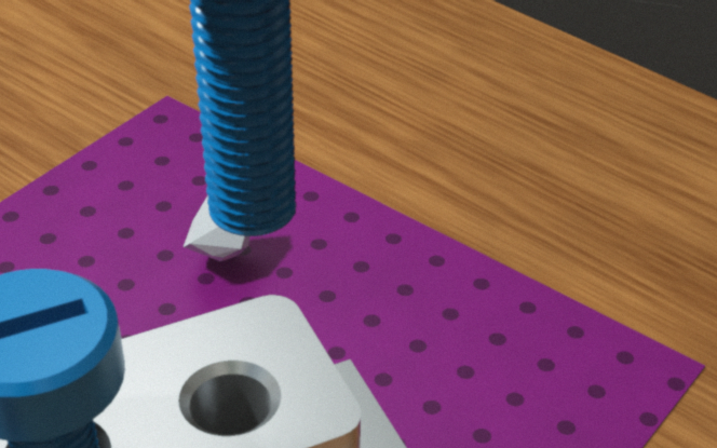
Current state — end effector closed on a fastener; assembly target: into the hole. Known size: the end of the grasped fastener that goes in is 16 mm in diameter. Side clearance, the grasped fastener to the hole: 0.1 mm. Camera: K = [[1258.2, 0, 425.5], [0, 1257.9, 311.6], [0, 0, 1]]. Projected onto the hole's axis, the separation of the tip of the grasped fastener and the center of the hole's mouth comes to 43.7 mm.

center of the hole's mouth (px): (230,397)
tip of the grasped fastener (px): (252,209)
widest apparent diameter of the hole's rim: 82 px
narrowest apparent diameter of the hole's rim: 60 px
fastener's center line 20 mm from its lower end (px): (247,117)
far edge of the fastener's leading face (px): (250,184)
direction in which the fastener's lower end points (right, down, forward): [-0.05, 0.71, 0.70]
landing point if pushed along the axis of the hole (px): (262,375)
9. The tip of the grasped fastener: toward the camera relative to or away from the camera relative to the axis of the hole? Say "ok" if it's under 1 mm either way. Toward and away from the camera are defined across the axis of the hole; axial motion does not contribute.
away
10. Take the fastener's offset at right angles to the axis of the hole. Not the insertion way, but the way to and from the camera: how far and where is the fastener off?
5 mm too far from the camera
